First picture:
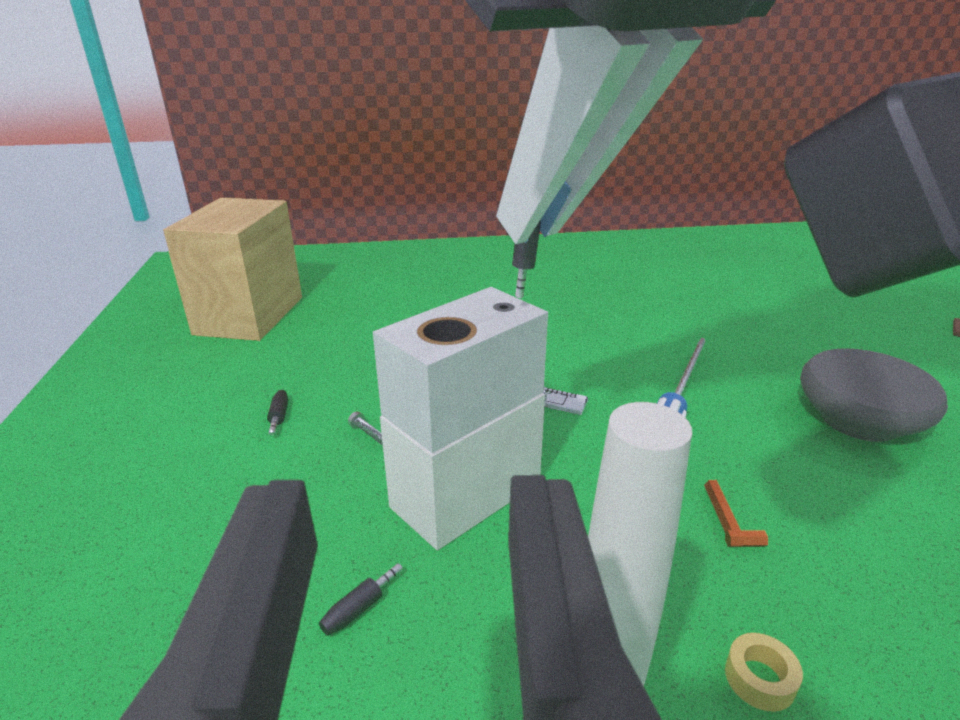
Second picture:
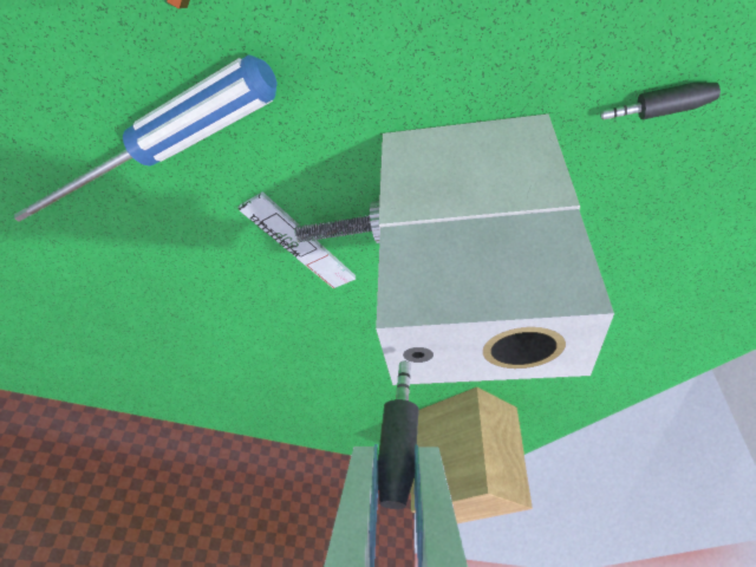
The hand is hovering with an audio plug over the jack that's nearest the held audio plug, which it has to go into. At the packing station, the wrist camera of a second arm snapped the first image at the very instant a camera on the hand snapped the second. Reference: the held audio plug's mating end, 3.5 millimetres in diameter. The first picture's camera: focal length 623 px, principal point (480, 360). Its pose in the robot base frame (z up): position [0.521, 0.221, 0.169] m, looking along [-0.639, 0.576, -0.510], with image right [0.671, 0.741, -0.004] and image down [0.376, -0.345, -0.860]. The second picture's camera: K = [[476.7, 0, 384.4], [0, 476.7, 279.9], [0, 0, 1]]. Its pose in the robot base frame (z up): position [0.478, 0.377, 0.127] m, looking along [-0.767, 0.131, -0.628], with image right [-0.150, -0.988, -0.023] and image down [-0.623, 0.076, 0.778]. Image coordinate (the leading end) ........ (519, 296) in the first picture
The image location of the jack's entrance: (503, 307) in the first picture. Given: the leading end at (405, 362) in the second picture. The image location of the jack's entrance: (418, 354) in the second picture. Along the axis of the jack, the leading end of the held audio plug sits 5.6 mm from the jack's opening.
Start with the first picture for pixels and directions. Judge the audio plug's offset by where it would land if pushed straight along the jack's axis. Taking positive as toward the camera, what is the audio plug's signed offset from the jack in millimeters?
+1.7 mm
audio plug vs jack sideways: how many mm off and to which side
6.4 mm, right
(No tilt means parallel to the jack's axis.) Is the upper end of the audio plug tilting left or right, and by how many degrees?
Right, 5.1 degrees
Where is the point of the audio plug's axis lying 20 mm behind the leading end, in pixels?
(525, 251)
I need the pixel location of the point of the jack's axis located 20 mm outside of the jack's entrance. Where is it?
(504, 262)
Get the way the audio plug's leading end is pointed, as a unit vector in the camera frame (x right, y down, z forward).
[-0.09, 0.86, 0.50]
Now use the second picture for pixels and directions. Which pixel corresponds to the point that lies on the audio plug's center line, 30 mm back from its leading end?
(396, 467)
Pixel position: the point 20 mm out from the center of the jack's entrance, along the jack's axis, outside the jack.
(419, 418)
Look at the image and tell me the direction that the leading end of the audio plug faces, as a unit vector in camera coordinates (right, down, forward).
[0.10, -0.75, 0.66]
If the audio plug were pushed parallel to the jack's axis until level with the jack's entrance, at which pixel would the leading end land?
(405, 345)
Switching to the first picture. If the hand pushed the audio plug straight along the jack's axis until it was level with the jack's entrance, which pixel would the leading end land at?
(519, 309)
